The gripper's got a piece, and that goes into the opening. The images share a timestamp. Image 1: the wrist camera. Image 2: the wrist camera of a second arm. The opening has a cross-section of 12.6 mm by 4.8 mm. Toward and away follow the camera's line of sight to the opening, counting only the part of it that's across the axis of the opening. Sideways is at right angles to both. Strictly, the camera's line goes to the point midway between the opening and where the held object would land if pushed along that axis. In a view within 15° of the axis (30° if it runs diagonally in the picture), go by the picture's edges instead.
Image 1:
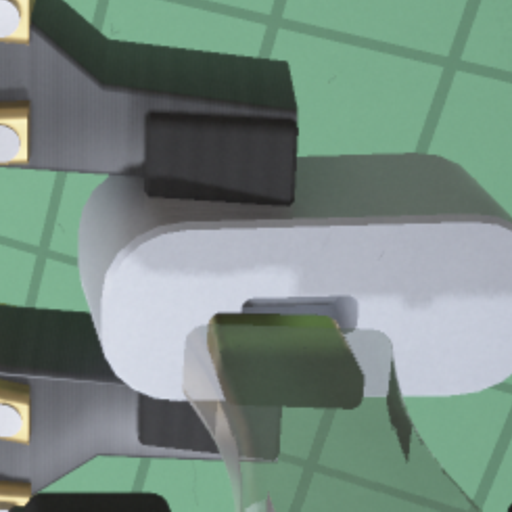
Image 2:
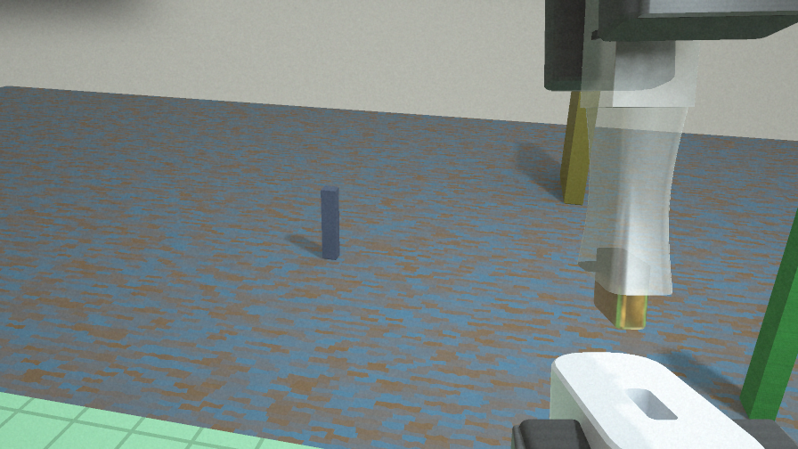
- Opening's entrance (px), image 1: [299, 316]
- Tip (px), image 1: [270, 332]
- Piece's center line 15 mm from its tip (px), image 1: [310, 426]
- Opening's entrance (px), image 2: [649, 403]
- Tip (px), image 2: [618, 315]
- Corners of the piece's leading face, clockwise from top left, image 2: [592, 303], [618, 303], [646, 329], [617, 329]
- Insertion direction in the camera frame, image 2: [0.00, 0.99, 0.11]
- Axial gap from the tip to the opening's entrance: 17.4 mm
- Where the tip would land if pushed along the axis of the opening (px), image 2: [613, 426]
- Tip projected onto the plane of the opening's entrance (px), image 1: [223, 244]
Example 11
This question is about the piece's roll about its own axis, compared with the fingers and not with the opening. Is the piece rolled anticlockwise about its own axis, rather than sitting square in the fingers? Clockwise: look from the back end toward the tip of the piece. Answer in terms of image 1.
Yes
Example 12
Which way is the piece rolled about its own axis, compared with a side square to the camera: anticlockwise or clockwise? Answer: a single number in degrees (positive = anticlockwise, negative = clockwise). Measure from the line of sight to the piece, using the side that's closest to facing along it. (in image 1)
-23
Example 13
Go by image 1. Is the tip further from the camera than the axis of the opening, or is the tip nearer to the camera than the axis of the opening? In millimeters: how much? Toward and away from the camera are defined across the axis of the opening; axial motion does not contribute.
12.0 mm nearer
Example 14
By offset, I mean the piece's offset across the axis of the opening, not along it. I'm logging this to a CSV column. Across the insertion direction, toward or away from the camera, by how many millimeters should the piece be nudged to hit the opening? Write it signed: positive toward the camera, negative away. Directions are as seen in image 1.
-12.0
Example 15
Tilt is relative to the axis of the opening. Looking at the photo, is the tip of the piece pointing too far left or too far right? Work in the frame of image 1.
It's pointing too far right.
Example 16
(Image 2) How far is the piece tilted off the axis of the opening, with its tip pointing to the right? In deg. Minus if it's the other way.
-1
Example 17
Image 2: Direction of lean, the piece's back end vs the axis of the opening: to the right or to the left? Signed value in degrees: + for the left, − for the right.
-1
